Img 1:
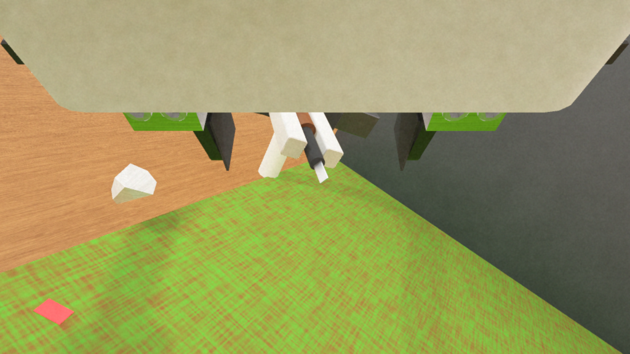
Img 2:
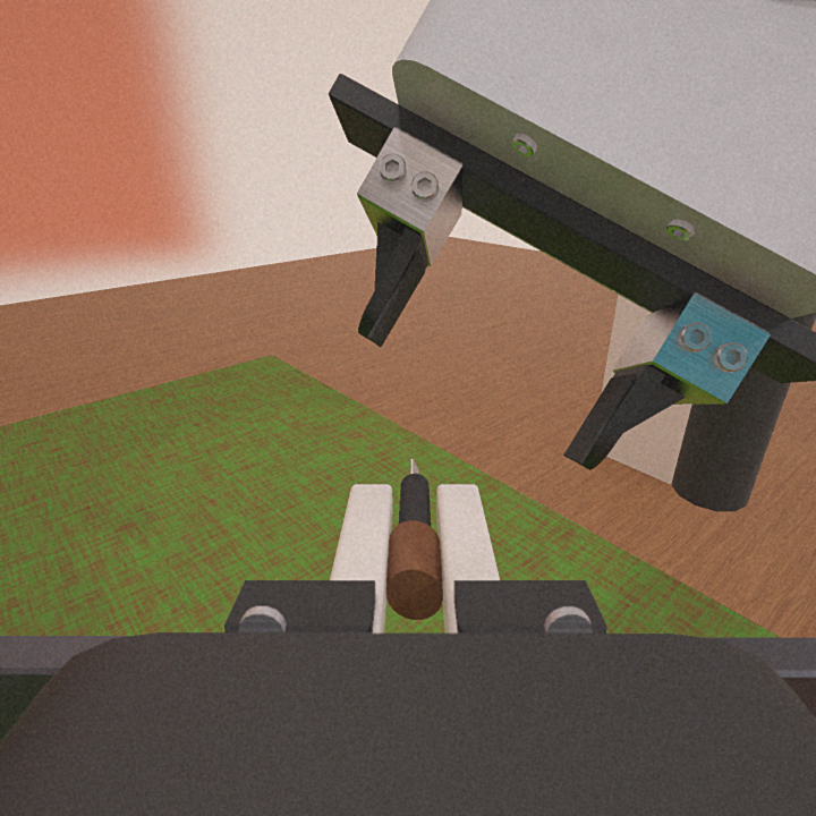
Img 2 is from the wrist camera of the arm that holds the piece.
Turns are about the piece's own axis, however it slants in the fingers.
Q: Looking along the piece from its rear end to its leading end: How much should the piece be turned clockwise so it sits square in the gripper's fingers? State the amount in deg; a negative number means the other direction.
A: 24
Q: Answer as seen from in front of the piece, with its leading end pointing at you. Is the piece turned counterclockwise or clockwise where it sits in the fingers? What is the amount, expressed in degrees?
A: Clockwise, 24°
